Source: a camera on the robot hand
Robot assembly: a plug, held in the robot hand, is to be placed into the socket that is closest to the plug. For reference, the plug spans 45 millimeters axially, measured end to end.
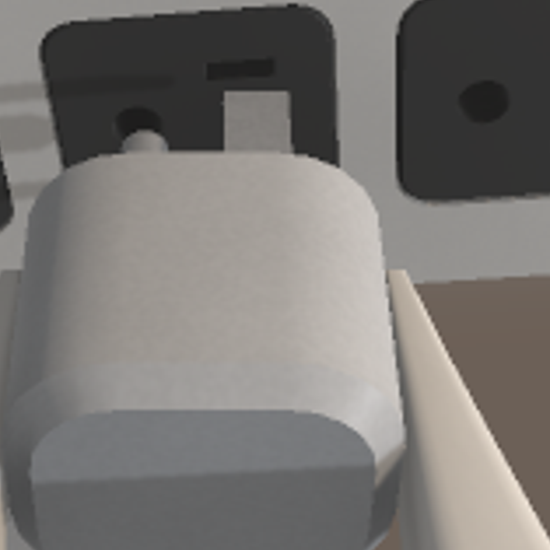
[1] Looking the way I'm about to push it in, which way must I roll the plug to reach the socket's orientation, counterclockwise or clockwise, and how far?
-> Counterclockwise, 5°.
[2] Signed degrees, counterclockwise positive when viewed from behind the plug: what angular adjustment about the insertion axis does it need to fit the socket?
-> +5
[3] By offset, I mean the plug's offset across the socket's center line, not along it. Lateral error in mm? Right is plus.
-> 1 mm
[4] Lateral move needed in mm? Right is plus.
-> -1 mm
